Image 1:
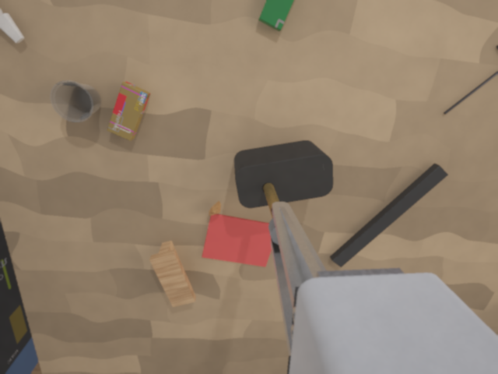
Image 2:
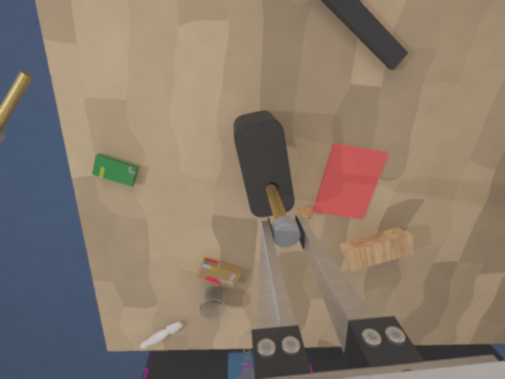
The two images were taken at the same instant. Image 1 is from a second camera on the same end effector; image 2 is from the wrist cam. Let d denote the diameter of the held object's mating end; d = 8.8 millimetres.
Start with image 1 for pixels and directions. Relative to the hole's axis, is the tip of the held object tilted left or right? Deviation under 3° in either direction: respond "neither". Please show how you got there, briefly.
Tip at [268, 187]
20 mm back along its center line: [271, 197]
If it were straight, that would be at [271, 197]
The difference has a component of 0.0 px right
At about 1.27 px/mm, that's 0.0 / 1.27 = 0.0 mm
Its tail end leans asin(0.0 / 20) = 0° that way
=> neither
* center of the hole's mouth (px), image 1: [268, 188]
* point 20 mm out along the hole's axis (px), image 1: [271, 198]
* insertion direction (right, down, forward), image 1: [-0.07, -0.39, 0.92]
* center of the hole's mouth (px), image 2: [272, 188]
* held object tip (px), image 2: [271, 189]
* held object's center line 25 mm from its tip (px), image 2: [275, 202]
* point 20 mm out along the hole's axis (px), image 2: [276, 198]
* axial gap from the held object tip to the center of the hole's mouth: 1.9 mm
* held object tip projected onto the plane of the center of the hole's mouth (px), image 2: [270, 188]
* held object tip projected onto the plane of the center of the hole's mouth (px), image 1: [268, 186]
